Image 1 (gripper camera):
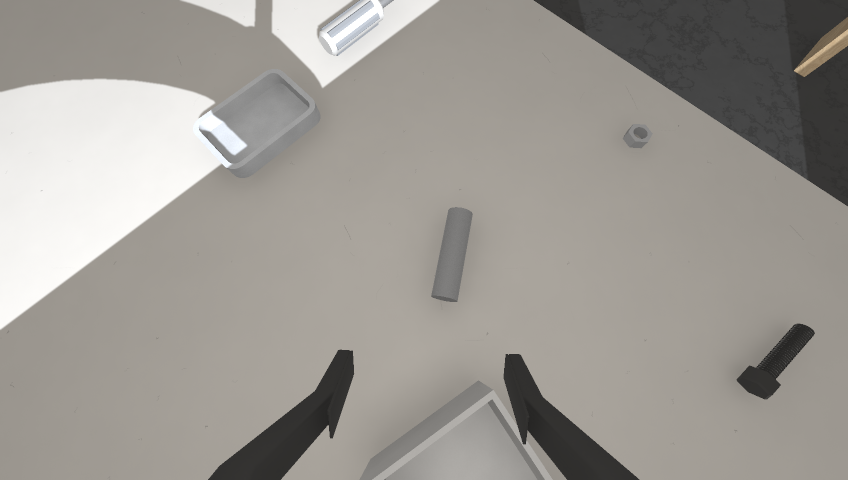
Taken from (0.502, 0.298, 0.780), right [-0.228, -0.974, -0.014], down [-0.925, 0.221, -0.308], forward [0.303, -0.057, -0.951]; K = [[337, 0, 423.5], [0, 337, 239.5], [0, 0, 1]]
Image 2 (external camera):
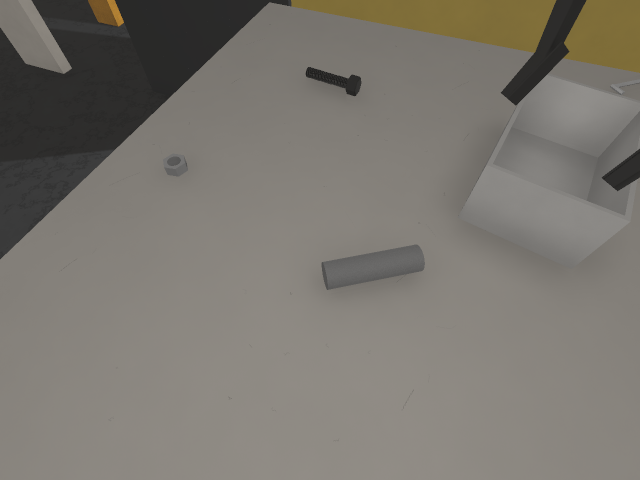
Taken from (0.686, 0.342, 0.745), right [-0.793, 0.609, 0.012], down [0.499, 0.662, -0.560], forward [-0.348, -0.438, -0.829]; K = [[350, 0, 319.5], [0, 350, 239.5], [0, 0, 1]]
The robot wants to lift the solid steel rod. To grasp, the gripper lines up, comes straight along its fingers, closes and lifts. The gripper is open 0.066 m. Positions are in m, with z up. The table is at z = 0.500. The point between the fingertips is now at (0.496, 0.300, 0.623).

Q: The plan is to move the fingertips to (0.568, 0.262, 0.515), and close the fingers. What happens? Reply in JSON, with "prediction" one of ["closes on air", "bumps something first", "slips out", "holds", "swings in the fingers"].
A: {"prediction": "holds"}

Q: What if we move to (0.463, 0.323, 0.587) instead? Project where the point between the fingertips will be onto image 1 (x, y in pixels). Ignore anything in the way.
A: (398, 437)

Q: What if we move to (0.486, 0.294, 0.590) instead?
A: (444, 378)
